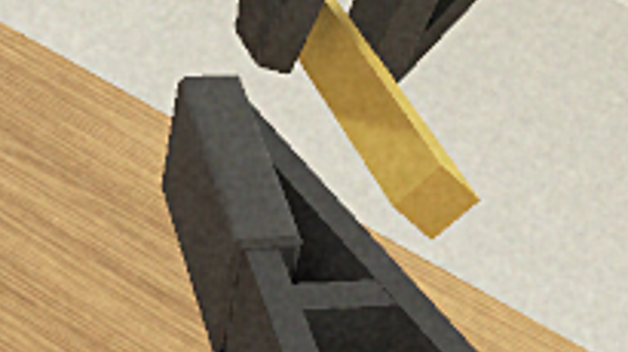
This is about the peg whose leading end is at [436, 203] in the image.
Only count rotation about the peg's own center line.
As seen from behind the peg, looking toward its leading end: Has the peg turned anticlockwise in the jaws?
Yes
